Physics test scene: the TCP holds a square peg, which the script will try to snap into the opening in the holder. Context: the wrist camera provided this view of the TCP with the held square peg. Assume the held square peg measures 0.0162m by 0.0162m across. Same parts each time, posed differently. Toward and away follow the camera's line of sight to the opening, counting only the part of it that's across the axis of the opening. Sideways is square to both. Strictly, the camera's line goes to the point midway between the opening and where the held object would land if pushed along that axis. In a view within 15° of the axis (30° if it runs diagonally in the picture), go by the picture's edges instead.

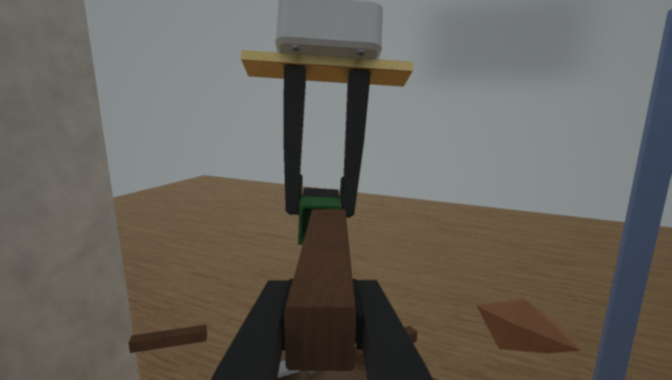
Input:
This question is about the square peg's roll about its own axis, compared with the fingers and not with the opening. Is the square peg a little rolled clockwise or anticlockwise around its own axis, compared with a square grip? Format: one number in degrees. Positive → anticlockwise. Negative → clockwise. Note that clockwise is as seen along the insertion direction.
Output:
0
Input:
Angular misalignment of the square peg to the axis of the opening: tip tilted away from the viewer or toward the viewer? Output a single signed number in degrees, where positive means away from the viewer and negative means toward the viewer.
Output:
0
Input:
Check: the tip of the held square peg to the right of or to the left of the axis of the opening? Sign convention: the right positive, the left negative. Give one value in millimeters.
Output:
4
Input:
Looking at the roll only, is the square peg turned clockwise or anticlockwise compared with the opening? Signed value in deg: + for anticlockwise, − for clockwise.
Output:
3
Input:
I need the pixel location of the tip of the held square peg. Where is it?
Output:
(328, 225)
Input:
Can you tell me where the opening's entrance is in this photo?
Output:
(319, 225)
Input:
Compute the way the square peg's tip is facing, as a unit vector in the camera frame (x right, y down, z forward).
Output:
[0.00, -0.19, 0.98]

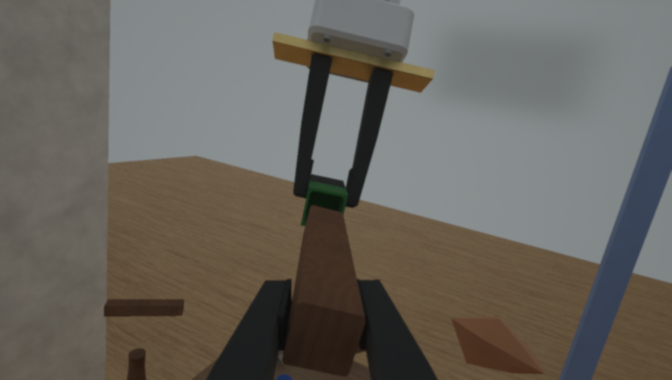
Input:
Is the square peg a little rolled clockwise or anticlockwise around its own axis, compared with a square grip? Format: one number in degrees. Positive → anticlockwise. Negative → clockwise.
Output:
-15
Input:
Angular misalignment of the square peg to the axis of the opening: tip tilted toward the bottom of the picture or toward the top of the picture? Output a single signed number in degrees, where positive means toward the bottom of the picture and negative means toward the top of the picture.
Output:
0
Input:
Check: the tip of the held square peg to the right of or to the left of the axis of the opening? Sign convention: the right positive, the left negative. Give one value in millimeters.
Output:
-1
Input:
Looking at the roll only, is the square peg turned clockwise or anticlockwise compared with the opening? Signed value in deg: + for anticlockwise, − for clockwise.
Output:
-3
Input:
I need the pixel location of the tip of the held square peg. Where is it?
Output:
(323, 224)
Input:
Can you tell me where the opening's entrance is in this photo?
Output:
(324, 210)
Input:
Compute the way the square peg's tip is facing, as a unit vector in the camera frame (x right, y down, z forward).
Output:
[-0.04, -0.20, 0.98]

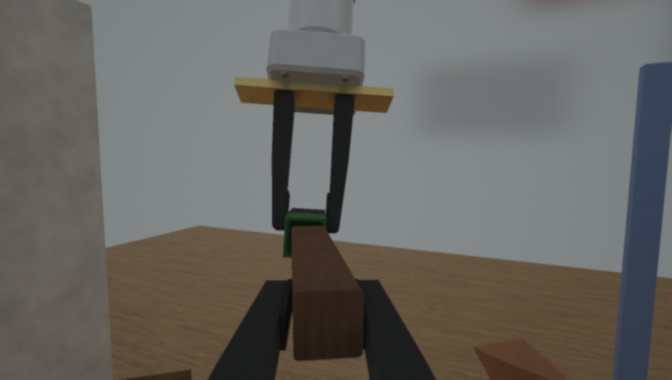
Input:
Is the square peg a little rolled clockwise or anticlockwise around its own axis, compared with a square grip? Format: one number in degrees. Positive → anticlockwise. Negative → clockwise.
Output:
0
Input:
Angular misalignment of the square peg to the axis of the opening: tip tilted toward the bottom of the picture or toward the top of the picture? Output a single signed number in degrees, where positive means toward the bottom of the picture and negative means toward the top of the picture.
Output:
0
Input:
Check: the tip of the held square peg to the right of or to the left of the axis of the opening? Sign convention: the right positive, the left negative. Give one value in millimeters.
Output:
2
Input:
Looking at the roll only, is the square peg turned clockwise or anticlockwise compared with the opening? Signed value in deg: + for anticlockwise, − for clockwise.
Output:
3
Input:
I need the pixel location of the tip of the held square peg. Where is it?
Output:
(308, 243)
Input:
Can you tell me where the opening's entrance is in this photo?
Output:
(304, 238)
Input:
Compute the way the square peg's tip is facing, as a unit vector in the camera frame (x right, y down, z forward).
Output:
[-0.12, -0.06, 0.99]

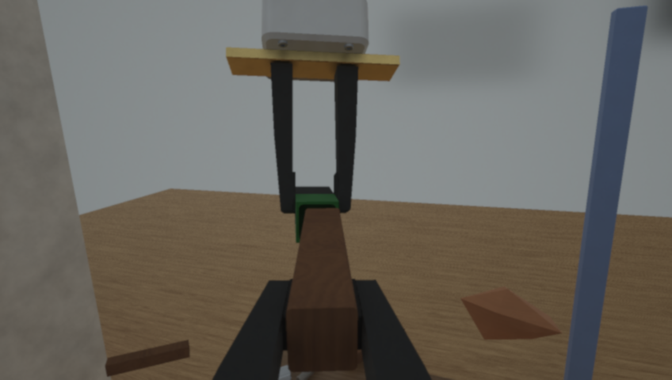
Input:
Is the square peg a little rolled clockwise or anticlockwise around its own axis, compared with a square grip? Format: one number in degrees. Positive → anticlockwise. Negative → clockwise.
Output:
1
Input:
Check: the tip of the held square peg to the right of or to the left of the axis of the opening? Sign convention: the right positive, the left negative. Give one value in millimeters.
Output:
2
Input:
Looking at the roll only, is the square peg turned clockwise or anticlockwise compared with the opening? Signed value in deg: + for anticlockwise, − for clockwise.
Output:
2
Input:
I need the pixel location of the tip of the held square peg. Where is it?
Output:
(322, 224)
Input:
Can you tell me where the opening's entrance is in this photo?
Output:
(317, 222)
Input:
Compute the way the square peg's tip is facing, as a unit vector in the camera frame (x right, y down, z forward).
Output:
[-0.03, -0.19, 0.98]

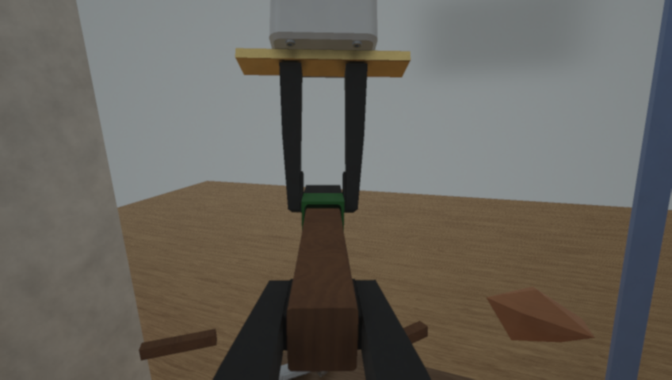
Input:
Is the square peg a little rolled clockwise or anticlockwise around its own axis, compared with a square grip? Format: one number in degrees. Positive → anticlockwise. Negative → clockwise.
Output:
0
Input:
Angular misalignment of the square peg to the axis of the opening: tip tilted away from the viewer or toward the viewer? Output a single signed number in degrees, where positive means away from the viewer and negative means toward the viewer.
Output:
0
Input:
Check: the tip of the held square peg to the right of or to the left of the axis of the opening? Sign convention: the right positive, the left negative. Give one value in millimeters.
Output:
0
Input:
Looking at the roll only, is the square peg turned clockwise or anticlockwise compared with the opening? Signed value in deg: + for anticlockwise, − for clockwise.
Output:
0
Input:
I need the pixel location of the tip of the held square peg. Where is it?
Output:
(322, 224)
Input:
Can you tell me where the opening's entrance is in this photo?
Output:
(322, 222)
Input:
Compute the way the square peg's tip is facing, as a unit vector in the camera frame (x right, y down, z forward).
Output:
[-0.03, -0.19, 0.98]

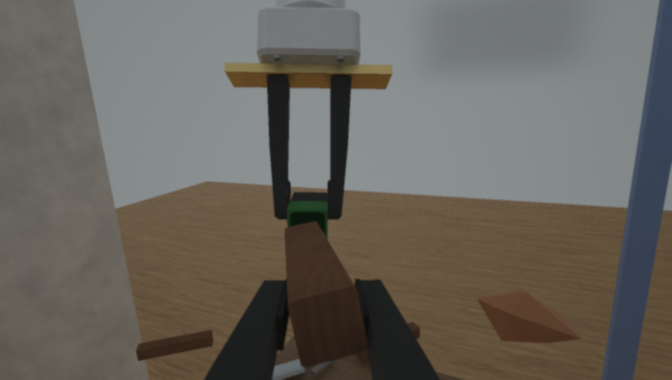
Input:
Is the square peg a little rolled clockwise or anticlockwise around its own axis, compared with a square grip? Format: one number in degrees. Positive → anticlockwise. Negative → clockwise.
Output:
12
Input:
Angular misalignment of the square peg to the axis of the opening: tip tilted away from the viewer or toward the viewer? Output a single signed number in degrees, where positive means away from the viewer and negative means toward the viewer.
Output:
8
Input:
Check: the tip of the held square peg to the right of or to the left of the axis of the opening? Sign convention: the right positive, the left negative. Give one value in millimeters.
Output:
-1
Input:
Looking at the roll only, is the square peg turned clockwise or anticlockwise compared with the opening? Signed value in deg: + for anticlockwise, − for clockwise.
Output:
11
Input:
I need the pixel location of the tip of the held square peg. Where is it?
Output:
(303, 240)
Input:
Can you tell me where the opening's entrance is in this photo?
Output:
(307, 229)
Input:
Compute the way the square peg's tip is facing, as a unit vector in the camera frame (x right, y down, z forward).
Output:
[-0.15, -0.08, 0.99]

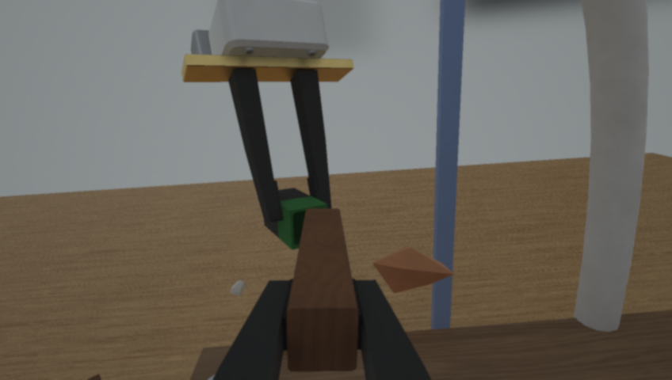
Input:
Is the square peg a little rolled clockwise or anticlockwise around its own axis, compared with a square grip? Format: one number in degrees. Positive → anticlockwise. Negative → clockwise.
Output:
0
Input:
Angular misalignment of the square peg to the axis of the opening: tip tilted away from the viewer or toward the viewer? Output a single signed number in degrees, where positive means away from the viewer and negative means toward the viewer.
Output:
23
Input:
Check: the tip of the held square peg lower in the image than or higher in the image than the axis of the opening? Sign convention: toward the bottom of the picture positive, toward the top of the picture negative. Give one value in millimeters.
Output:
-4
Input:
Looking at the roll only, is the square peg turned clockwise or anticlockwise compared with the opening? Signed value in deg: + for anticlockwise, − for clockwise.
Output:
-3
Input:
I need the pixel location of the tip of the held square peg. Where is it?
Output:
(322, 224)
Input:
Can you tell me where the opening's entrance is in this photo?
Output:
(309, 226)
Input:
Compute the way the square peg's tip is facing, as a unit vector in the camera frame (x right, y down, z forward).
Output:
[-0.03, -0.19, 0.98]

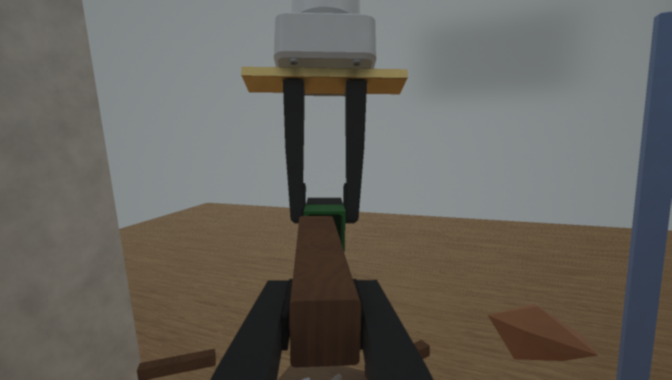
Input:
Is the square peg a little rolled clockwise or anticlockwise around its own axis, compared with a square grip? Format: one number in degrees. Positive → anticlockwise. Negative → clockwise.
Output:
0
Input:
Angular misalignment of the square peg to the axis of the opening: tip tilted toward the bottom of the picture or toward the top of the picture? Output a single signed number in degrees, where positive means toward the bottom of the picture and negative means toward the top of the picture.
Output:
0
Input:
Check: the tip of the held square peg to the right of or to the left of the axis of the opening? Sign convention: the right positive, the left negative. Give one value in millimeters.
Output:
-4
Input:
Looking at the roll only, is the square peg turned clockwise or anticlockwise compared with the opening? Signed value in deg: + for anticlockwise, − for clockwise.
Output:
0
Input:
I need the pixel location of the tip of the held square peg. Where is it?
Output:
(316, 232)
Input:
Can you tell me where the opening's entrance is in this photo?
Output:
(324, 231)
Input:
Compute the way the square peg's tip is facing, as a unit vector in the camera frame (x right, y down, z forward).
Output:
[-0.08, -0.14, 0.99]
